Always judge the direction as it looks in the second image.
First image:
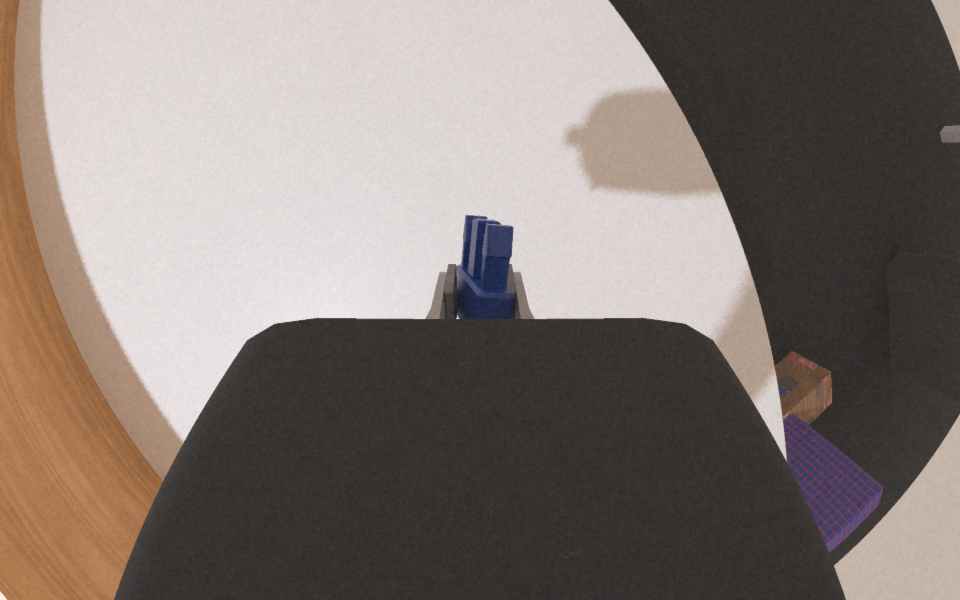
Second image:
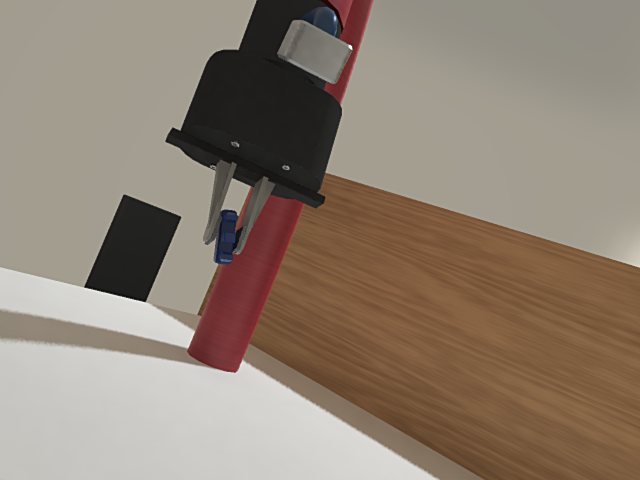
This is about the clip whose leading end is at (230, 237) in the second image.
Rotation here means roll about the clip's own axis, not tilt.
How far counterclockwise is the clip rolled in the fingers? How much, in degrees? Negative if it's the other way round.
15
